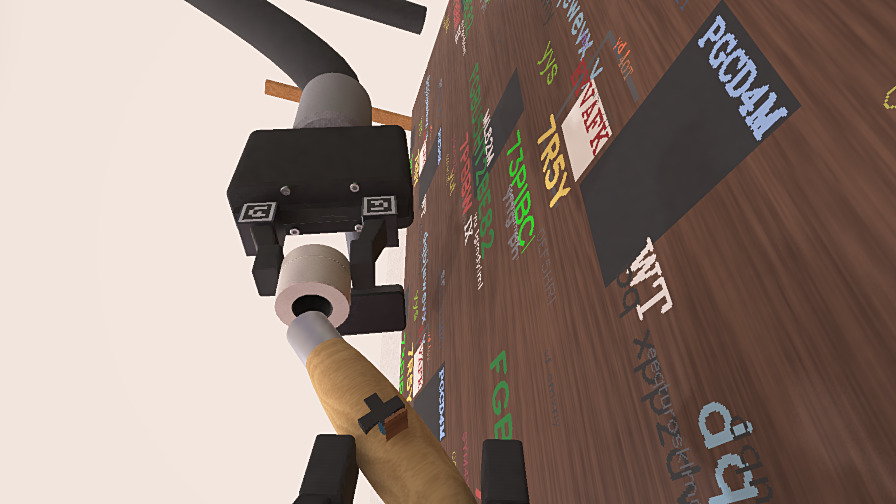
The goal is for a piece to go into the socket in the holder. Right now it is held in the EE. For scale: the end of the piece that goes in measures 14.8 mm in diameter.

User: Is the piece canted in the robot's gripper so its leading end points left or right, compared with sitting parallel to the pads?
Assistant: left
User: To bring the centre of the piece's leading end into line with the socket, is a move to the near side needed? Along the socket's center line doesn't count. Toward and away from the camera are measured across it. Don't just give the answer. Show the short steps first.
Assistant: Leading end at (306,327), socket at (312,308)
Gap along the axis ≈ 28.0 mm
Pushed straight in, it lands at (313,273)
Its miss has a component of 35.4 px to the near side
Scale that way ≈ 1.81 px/mm
Offset = 35.4 / 1.81 = 19.6 mm
Answer: no
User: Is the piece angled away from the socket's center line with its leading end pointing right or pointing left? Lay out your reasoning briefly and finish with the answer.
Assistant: Leading end at (306,327)
50 mm back along its center line: (385,435)
If it were straight, that would be at (287,469)
The difference has a component of 93.2 px right
At about 3.72 px/mm, that's 93.2 / 3.72 = 25.1 mm
Its tail end leans asin(25.1 / 50) = 30° that way, so its leading end points left
Answer: left
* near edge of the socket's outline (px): (314,295)
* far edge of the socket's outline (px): (310,321)
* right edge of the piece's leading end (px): (325,322)
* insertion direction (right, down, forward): [-0.12, -0.63, 0.77]
